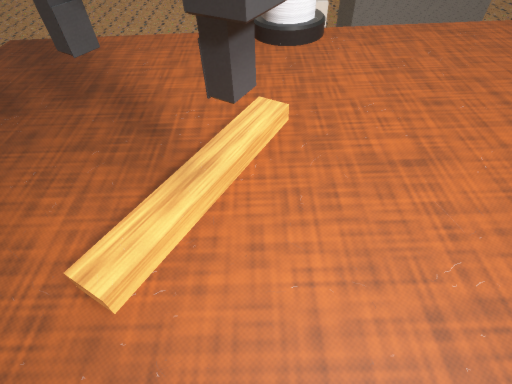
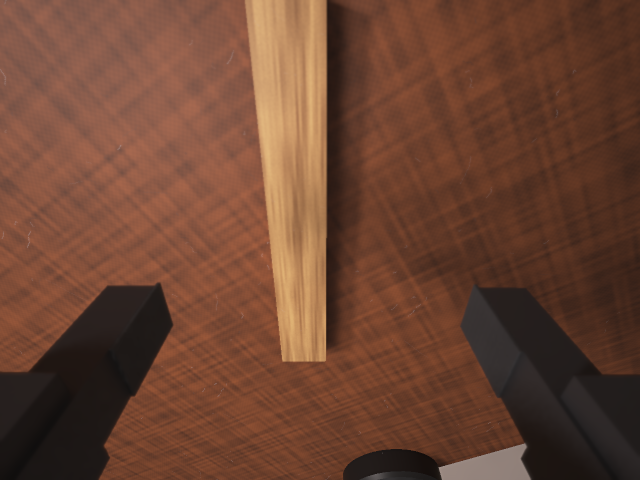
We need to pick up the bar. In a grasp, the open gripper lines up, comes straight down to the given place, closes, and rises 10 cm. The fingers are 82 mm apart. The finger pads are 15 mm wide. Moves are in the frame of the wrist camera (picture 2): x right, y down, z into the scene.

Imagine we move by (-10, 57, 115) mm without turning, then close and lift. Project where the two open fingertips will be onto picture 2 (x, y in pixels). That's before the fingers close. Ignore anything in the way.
(239, 357) and (367, 357)

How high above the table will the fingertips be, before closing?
10 mm

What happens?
It's held firmly, and lifts cleanly.

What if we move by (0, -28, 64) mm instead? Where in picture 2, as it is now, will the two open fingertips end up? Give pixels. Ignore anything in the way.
(232, 217) and (404, 218)
